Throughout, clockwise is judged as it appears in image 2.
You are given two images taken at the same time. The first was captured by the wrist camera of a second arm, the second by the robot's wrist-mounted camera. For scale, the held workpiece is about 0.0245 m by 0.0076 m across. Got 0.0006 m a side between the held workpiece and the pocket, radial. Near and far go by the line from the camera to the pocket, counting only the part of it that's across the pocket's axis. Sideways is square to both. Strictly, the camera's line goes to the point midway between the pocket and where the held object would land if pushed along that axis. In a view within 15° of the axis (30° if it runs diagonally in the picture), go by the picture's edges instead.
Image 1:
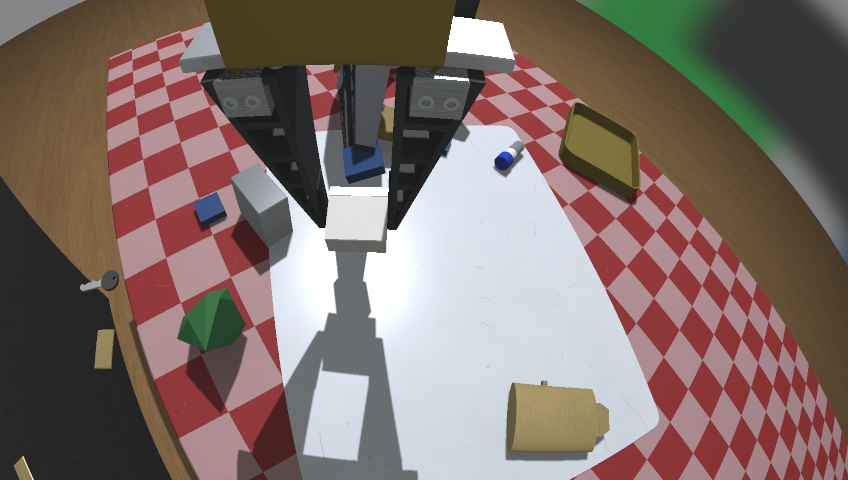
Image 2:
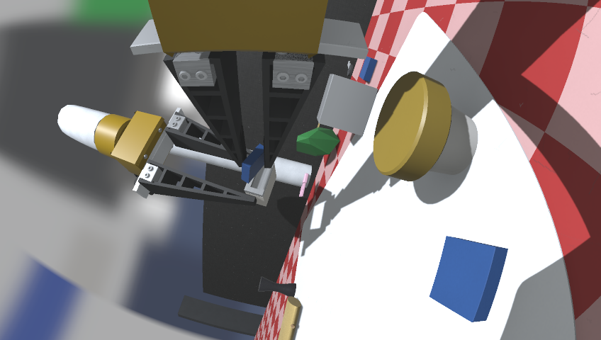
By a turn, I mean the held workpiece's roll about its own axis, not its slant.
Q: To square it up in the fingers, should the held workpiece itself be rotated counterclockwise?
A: yes
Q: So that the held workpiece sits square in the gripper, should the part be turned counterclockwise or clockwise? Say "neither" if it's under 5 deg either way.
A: counterclockwise
